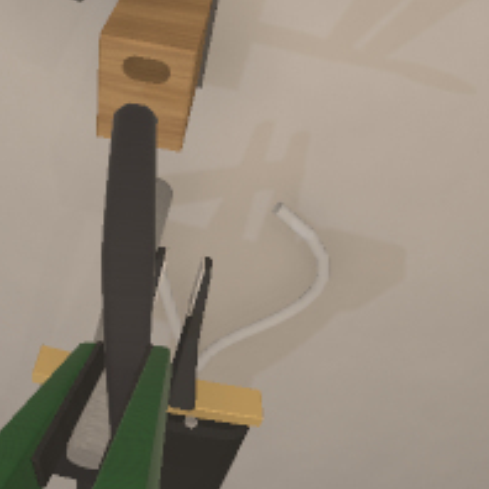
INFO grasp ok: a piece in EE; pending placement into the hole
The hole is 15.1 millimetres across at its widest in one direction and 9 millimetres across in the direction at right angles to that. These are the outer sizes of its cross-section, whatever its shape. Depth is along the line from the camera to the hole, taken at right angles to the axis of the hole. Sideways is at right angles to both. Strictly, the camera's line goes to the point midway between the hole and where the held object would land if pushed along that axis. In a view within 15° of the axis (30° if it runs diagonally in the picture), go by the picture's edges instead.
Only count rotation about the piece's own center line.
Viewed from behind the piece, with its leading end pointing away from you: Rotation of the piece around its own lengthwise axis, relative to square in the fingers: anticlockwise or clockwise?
Clockwise
